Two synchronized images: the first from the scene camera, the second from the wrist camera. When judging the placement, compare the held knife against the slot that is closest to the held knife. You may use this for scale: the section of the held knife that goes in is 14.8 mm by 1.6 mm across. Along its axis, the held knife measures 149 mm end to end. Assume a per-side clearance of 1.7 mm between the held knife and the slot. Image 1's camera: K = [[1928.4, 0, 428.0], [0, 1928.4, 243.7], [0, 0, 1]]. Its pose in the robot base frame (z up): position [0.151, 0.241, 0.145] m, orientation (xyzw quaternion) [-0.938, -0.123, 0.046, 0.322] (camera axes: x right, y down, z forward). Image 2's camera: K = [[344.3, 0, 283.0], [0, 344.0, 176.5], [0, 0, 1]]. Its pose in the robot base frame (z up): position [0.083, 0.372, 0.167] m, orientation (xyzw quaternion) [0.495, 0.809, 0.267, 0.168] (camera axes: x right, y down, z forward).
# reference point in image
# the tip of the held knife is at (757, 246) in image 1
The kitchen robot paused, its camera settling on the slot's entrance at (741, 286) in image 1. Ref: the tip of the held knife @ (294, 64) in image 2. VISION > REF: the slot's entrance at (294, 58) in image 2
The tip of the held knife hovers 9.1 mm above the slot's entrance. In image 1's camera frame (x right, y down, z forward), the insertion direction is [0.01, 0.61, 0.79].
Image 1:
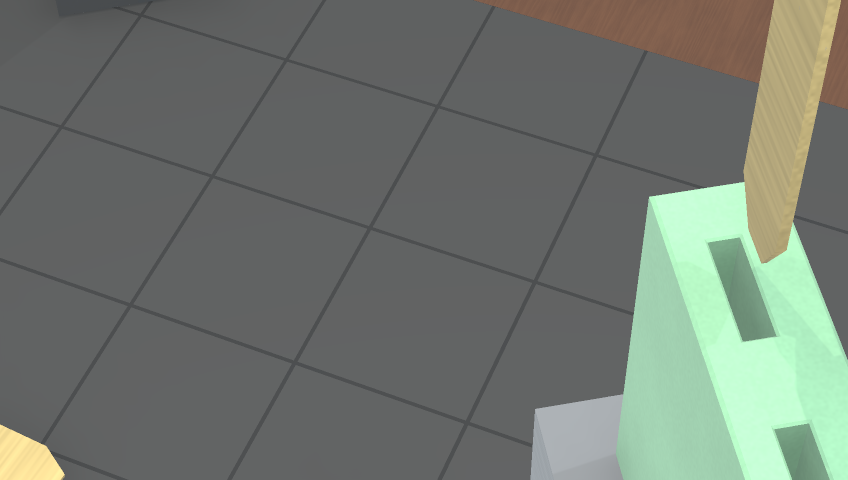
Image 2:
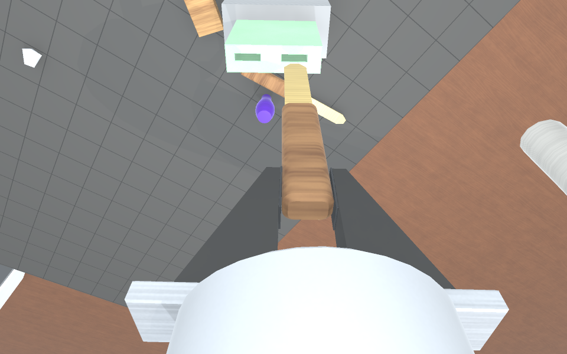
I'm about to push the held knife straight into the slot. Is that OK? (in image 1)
Yes. It's lined up and straight, so push it straight in.

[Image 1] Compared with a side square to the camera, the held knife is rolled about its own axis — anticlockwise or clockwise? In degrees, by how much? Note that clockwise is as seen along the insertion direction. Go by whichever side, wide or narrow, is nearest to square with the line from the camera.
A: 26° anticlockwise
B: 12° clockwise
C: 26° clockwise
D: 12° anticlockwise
A
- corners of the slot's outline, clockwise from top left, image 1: (707, 240), (740, 235), (776, 334), (743, 340)
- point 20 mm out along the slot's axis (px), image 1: (759, 199)
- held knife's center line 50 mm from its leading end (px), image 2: (297, 93)
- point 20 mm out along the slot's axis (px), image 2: (294, 68)
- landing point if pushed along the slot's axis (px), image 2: (294, 60)
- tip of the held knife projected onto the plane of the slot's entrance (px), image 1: (749, 284)
